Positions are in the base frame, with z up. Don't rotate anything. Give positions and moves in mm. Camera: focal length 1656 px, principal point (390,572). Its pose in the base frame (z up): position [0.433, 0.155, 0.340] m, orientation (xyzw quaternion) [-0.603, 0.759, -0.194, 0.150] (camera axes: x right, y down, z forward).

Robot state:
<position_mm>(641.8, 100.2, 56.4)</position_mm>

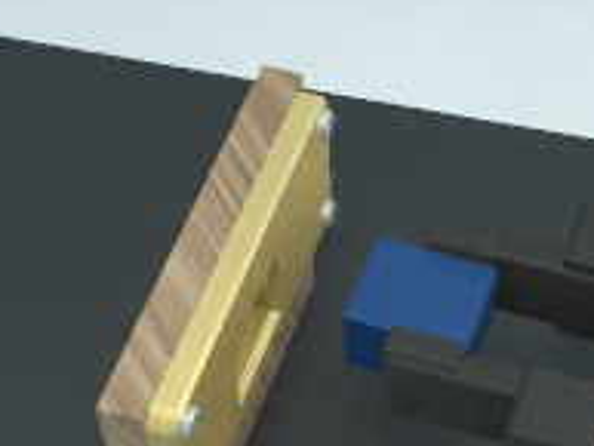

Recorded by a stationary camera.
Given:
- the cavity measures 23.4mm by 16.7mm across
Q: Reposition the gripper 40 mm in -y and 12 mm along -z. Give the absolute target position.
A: (641.8, 60.2, 44.4)
